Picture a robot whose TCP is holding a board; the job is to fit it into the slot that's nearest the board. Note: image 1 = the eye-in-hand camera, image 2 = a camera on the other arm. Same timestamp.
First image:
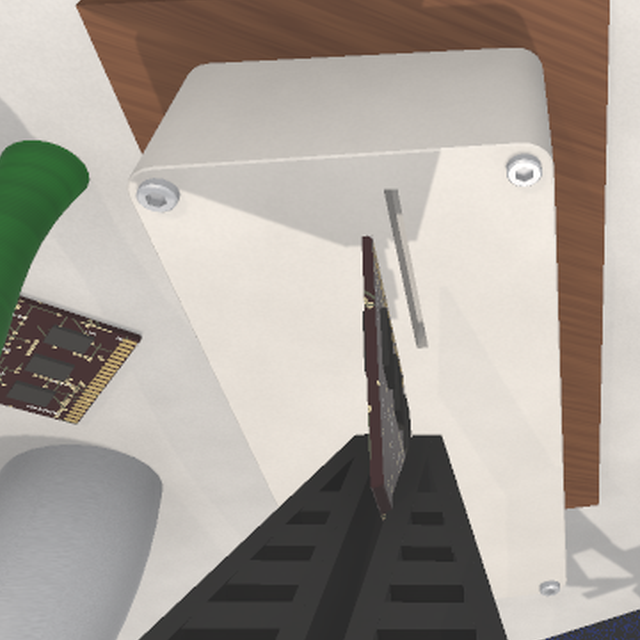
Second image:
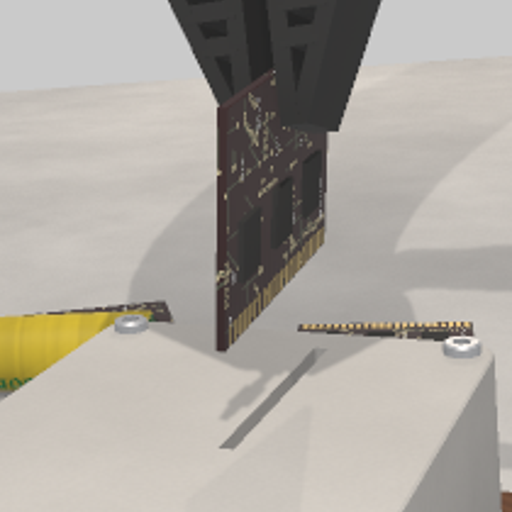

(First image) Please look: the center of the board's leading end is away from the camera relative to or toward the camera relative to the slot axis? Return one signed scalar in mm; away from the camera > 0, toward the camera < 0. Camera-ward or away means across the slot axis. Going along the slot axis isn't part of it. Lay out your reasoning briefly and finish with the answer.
The first image: leading end at (384, 313), slot at (408, 275)
The second image: leading end at (274, 293), slot at (278, 393)
Let g be the gap along the axis, d the offset away from the first image's camera, and s the offset to the right in the first image
s ≈ -3.4 mm
In the first image it looks 6.9 mm out along the axis: 0.74 g + 0.67 d + 0.01 s = 6.9
In the second image it looks 16.3 mm out along the axis: 0.94 g - 0.29 d - 0.19 s = 16.3
Solving: g = 14.8 mm, d = -6.0 mm
So: -6.0
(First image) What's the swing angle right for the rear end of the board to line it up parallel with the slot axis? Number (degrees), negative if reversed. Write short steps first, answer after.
Leading end at (384, 313)
20 mm back along its center line: (390, 419)
If it were straight, that would be at (371, 414)
The difference has a component of 19.9 px right
At about 6.44 px/mm, that's 19.9 / 6.44 = 3.1 mm
Its rear end leans asin(3.1 / 20) = 9° that way, so its leading end points left
So: -9
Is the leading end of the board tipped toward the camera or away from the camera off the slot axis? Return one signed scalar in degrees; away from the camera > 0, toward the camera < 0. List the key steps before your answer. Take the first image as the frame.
Leading end at (384, 313)
20 mm back along its center line: (390, 419)
If it were straight, that would be at (371, 414)
The difference has a component of 6.9 px away from the camera
At about 3.64 px/mm, that's 6.9 / 3.64 = 1.9 mm
Its rear end leans asin(1.9 / 20) = 5° that way, so its leading end points toward the camera
So: -5
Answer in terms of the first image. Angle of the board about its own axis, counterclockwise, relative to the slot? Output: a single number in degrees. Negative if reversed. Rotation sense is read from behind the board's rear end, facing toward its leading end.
-2
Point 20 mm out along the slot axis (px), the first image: (399, 359)
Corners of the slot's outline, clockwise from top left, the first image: (383, 189), (397, 188), (428, 347), (416, 348)
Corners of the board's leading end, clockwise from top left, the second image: (315, 242), (323, 244), (226, 352), (216, 350)
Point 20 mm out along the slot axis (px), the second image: (270, 274)
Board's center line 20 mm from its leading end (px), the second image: (276, 181)
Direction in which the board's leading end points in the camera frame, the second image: [0.00, 0.96, 0.27]
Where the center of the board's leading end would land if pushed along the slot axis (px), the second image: (280, 379)
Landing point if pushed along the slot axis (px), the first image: (392, 253)
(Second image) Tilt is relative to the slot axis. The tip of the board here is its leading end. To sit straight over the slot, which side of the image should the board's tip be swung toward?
Right
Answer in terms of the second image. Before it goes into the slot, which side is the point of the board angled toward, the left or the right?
It's angled toward the left.
